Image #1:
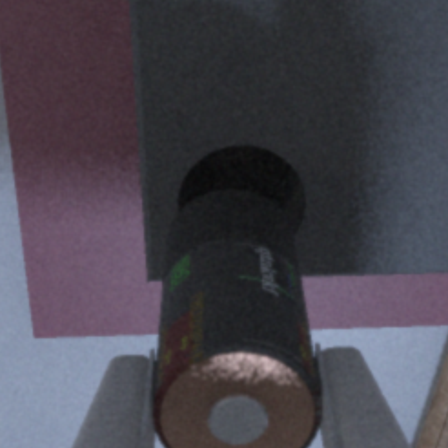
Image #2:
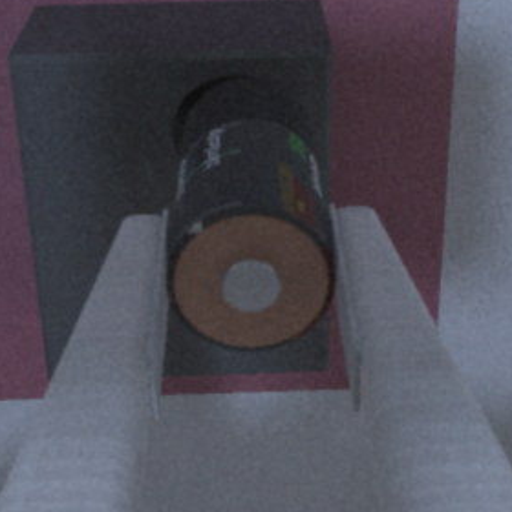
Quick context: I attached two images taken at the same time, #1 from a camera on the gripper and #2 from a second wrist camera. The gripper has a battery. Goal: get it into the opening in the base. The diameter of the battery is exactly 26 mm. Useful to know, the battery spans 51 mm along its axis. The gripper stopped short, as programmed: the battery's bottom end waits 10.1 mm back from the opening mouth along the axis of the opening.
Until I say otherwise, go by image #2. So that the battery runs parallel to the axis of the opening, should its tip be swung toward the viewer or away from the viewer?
Toward
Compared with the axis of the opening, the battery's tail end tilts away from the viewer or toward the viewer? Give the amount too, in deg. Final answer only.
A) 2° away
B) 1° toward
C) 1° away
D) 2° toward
D
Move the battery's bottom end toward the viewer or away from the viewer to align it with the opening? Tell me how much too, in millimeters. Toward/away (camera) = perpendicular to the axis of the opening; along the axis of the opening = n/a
Away, 4.3 mm
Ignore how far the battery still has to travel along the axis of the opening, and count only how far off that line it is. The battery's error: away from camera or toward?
Toward the camera.
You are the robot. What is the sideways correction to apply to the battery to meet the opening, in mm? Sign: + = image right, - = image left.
-2.6 mm
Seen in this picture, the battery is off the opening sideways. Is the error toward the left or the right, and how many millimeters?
Toward the right, 2.6 mm
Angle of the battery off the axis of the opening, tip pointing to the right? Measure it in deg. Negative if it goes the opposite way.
0
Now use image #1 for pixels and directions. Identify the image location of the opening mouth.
[241, 204]
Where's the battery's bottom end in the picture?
[230, 246]
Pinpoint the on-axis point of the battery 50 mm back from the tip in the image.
[237, 416]
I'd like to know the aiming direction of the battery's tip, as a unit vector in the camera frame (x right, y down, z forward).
[-0.03, -0.43, 0.90]
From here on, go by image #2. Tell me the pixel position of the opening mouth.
[234, 132]
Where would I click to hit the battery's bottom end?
[247, 136]
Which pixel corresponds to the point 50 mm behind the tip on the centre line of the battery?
[251, 282]
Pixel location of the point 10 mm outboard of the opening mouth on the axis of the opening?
[234, 155]
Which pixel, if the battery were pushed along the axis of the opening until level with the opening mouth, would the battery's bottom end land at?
[246, 114]
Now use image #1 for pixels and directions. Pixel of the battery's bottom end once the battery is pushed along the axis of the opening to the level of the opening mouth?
[229, 223]
